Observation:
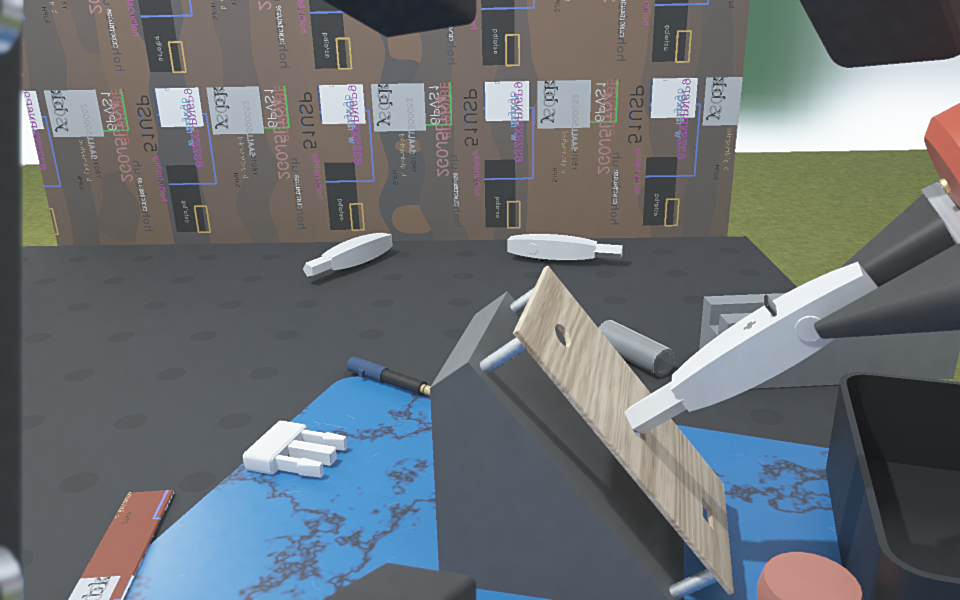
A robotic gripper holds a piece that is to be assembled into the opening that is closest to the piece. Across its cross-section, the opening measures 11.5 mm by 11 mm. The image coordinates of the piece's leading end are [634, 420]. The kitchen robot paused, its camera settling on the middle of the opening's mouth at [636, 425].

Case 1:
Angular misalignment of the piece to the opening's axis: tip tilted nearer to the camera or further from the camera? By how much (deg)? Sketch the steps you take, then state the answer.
Tip at [634, 420]
50 mm back along its center line: [756, 348]
If it were straight, that would be at [759, 347]
The difference has a component of 2.1 px nearer to the camera
At about 0.51 px/mm, that's 2.1 / 0.51 = 4.1 mm
Its rear end leans asin(4.1 / 50) = 5° that way, so its tip points further from the camera
Answer: 5 degrees further

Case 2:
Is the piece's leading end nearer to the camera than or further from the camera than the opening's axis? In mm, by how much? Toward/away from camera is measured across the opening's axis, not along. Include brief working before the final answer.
Tip at [634, 420], opening at [636, 425]
Gap along the axis ≈ 0.5 mm
Pushed straight in, it lands at [632, 421]
Its miss has a component of 0.9 px nearer to the camera
Scale that way ≈ 0.93 px/mm
Offset = 0.9 / 0.93 = 1.0 mm
Answer: 1.0 mm nearer
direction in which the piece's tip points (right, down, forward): [-0.70, 0.54, 0.47]
